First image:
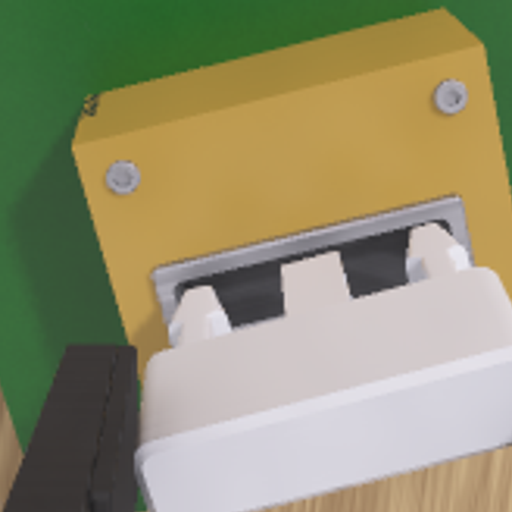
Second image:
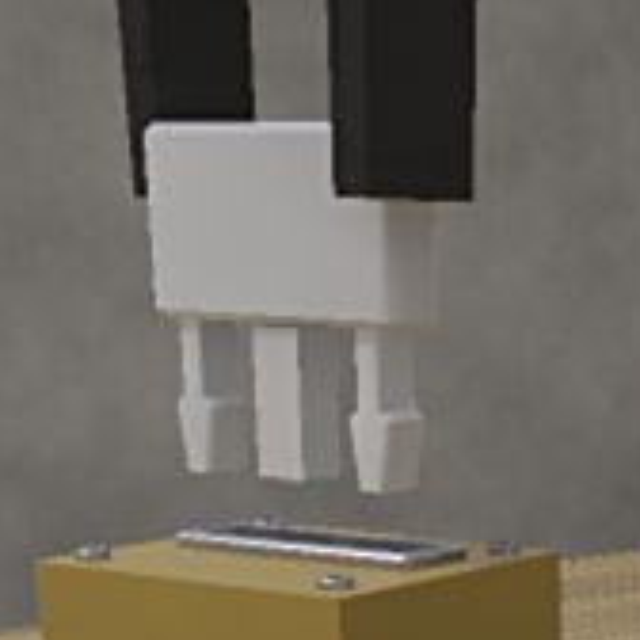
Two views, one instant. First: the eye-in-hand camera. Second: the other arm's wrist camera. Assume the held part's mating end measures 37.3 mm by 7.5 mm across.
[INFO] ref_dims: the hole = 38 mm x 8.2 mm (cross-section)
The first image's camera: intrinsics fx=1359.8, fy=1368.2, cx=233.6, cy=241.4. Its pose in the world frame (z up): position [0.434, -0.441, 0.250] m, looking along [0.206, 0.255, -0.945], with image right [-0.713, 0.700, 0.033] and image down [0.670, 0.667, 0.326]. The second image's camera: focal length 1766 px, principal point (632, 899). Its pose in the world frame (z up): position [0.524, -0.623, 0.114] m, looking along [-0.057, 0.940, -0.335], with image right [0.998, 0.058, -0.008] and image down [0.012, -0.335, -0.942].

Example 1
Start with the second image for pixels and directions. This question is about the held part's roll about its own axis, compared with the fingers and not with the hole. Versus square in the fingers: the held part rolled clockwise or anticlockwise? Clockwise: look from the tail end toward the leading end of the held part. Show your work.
Across its leading end, its midline runs from (207, 468) to (400, 490)
Square in the fingers, that would run from (235, 465) to (372, 493)
So it's rolled about 16° anticlockwise
=> anticlockwise
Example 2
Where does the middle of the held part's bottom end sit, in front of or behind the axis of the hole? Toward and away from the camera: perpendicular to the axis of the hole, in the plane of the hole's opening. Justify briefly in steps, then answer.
The second image: leading end at (300, 478), hole at (317, 538)
The first image: leading end at (316, 283), hole at (315, 278)
Let g be the gap along the axis, d the offset away from the second image's camera, and s the offset to the right in the second image
s ≈ -1.7 mm
In the second image it looks 7.9 mm out along the axis: 0.99 g + 0.14 d = 7.9
In the first image it looks 0.0 mm across the axis (right is positive): 0.69 d - 0.72 s = 0.0
Solving: g = 8.2 mm, d = -1.8 mm
=> in front
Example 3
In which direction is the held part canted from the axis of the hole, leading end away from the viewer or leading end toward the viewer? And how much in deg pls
1° away
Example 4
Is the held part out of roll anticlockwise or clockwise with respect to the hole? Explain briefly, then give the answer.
Across its leading end, its midline runs from (207, 468) to (400, 490)
Matched to the hole, that would run from (211, 467) to (396, 490)
So it's rolled about 3° anticlockwise
=> anticlockwise
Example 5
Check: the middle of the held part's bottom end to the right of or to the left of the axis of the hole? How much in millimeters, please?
1.7 mm left
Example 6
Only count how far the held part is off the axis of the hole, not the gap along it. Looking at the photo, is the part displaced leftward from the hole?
Yes
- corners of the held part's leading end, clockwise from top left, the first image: (182, 291), (438, 221), (451, 275), (199, 343)
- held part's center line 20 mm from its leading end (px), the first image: (326, 348)
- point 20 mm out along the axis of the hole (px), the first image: (330, 337)
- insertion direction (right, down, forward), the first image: [-0.03, -0.33, 0.94]
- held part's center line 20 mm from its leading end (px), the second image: (293, 320)
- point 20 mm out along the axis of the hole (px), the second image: (307, 385)
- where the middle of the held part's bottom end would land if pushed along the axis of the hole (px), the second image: (304, 541)
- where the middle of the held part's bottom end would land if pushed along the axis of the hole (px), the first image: (311, 261)
